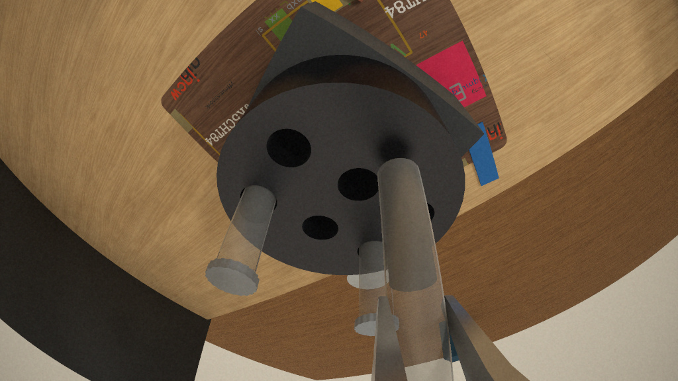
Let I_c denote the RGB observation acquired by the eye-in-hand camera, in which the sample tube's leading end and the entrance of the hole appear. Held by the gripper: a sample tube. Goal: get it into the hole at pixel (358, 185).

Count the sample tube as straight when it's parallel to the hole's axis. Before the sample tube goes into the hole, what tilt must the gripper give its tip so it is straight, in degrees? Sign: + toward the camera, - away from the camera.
-6°
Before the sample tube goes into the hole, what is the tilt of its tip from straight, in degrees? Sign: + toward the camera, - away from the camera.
+6°
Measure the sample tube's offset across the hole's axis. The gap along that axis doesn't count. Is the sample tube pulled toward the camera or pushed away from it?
pulled
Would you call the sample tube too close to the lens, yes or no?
Yes
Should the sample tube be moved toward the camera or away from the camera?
away from the camera
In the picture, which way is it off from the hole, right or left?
right
